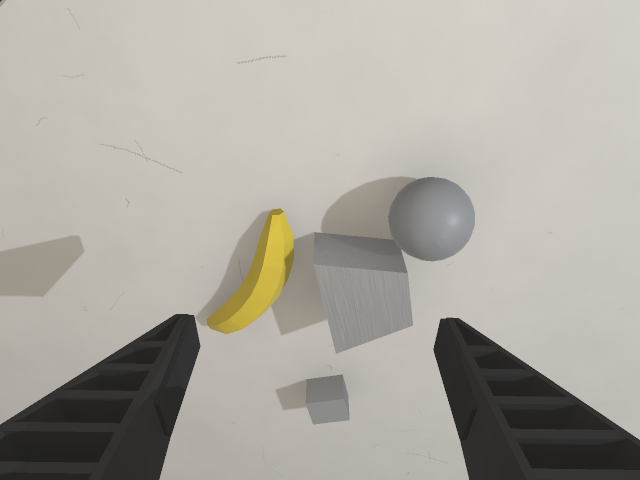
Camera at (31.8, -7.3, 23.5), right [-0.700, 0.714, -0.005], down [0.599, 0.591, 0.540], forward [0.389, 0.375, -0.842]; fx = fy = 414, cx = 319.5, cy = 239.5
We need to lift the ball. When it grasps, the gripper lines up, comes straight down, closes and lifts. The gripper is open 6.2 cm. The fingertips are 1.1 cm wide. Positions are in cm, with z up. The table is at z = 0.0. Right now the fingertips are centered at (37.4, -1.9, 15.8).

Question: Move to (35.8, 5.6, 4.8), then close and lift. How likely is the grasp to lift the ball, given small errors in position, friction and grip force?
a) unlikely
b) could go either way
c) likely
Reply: a

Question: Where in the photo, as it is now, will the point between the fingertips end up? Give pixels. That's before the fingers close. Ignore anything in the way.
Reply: (441, 239)

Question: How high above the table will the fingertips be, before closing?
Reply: 4.8 cm
